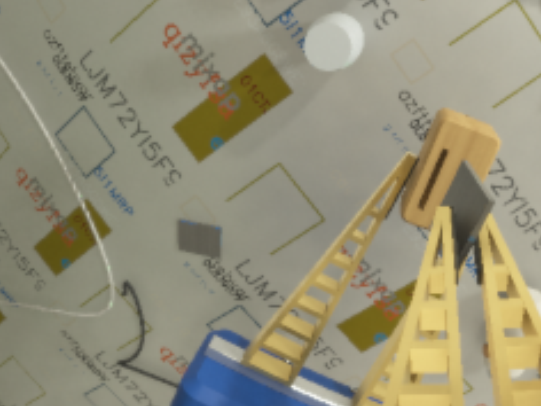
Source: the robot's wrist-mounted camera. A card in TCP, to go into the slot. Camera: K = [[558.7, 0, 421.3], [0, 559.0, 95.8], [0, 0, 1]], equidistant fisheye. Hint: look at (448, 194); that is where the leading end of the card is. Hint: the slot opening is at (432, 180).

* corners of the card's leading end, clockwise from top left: (462, 159), (468, 161), (435, 227), (429, 225)
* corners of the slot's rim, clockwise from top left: (442, 148), (449, 150), (422, 210), (416, 208)
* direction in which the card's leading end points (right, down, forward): [-0.14, -0.21, 0.97]
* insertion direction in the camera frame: [-0.03, -0.17, 0.98]
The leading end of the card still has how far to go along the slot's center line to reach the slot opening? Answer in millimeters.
Can't tell exactly at this size: probably 18 to 39 mm. A closer look would settle it.
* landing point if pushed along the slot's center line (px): (443, 169)
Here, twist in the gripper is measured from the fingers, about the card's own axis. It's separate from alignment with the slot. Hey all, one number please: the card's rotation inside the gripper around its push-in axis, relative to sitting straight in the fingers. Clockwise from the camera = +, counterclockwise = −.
25°
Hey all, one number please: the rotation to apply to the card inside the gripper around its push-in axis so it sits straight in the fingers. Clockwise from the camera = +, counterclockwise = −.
-25°
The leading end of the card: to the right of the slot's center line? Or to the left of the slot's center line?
right
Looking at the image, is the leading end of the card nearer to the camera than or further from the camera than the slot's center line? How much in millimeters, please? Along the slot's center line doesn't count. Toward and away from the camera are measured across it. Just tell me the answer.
nearer, 3.0 mm
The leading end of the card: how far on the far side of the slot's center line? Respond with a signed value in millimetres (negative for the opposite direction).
-3.0
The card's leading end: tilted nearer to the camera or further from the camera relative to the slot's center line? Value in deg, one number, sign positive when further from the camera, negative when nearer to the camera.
-4
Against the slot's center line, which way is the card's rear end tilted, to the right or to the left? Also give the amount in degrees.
right, 6°
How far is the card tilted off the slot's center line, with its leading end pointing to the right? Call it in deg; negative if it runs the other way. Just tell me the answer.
-6
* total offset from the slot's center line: 5.3 mm
